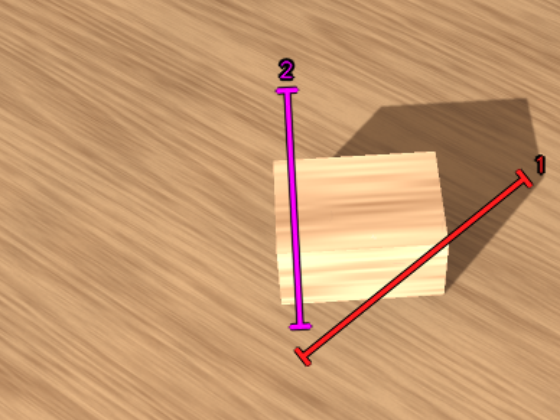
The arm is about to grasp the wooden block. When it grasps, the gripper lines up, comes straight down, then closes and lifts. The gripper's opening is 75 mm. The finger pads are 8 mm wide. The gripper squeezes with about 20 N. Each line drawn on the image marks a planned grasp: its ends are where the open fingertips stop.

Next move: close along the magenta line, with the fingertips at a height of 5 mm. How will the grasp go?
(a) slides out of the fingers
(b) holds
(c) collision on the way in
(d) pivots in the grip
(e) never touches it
b
